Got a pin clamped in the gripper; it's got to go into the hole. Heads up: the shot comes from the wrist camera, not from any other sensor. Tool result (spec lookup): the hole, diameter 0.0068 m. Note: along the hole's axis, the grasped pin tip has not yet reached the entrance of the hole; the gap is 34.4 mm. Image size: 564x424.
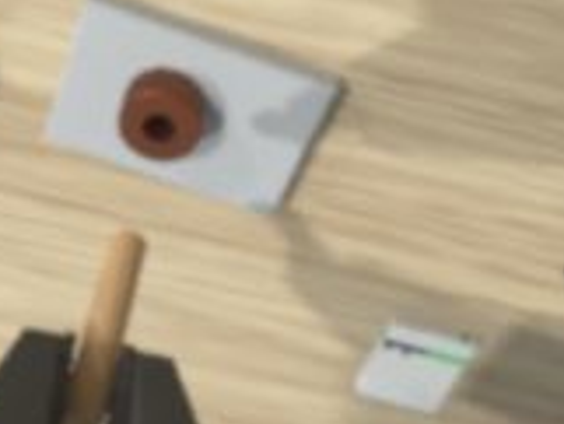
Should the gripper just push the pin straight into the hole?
Yes. It's lined up and straight, so slide it straight in.
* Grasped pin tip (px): (128, 244)
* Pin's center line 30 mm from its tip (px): (92, 378)
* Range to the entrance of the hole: 19.8 cm
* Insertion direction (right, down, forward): [0.10, -0.63, 0.77]
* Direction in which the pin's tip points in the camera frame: [0.10, -0.62, 0.78]
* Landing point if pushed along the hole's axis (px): (159, 128)
